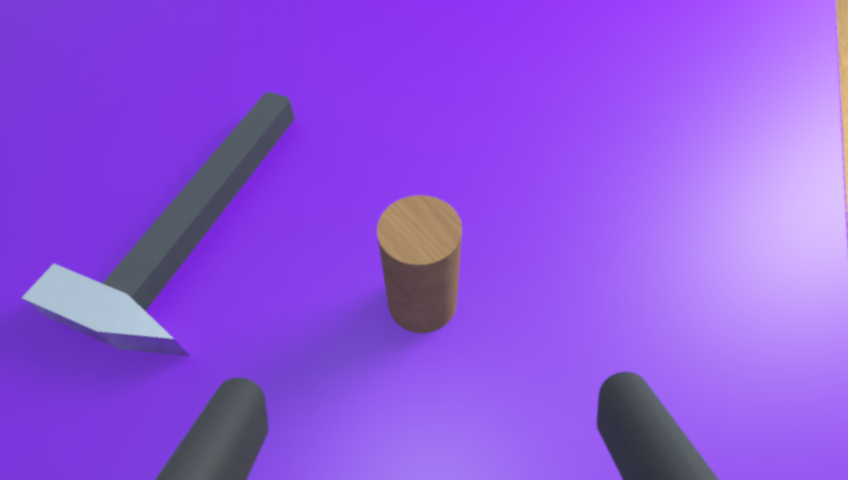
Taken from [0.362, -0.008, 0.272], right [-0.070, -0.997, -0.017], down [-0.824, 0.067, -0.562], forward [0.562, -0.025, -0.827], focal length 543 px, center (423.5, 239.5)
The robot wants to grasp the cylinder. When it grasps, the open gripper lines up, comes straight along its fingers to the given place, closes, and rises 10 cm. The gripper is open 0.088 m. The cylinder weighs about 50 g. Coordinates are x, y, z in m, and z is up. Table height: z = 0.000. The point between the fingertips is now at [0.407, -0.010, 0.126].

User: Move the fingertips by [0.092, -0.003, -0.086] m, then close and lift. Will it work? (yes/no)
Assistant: yes

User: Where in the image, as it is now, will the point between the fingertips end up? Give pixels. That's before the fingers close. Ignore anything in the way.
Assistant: [424, 274]

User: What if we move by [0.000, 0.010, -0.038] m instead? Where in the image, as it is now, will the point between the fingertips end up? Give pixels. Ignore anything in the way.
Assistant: [402, 445]

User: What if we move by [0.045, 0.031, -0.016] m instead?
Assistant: [331, 294]
